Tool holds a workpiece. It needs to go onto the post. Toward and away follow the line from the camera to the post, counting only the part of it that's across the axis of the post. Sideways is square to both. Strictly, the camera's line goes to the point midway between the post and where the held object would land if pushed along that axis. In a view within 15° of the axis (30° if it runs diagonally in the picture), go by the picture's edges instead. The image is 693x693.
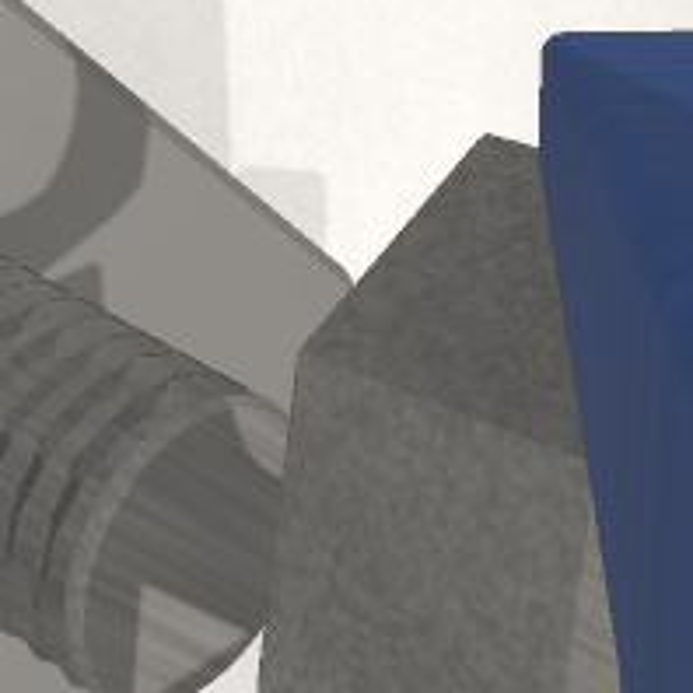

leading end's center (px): (437, 443)
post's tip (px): (202, 556)
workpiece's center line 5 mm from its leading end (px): (566, 495)
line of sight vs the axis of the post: 53°
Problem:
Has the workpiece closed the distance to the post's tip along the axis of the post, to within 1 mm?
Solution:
no
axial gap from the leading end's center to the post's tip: 5.7 mm
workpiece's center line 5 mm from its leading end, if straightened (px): (555, 505)
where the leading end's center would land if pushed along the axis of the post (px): (316, 381)
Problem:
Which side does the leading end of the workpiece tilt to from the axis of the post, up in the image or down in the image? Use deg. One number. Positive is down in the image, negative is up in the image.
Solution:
5
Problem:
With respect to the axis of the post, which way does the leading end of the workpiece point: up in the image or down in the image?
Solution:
down
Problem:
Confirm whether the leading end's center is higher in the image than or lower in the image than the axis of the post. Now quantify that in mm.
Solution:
higher, 7.2 mm
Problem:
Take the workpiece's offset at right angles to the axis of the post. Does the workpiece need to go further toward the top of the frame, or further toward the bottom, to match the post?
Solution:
Further toward the bottom
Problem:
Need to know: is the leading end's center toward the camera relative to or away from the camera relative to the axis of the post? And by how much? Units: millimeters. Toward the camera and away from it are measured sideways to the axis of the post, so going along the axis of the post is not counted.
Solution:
away, 1.2 mm
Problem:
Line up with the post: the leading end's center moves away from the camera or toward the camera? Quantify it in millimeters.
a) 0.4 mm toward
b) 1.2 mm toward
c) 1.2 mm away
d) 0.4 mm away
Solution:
b
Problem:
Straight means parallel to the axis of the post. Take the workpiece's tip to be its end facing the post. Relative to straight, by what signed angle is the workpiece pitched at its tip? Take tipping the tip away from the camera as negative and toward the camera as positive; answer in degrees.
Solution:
+5°
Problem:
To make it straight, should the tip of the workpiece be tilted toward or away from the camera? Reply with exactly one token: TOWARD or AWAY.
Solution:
AWAY
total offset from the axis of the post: 7.3 mm
